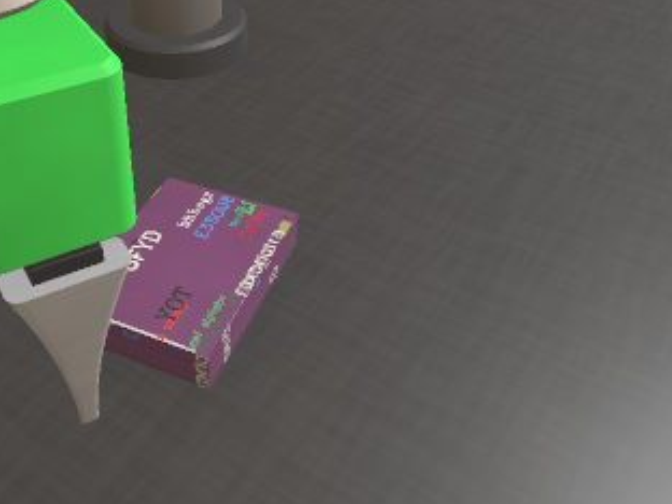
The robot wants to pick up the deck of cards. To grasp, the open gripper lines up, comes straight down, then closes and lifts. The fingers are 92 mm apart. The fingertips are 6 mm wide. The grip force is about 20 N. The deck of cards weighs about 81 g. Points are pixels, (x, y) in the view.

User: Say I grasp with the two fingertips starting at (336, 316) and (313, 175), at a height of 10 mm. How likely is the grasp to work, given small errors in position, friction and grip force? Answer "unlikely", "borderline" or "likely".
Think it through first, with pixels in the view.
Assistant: Way in: clear.
Between the pads: nothing. They close 8 mm to the side of it.
Answer: unlikely
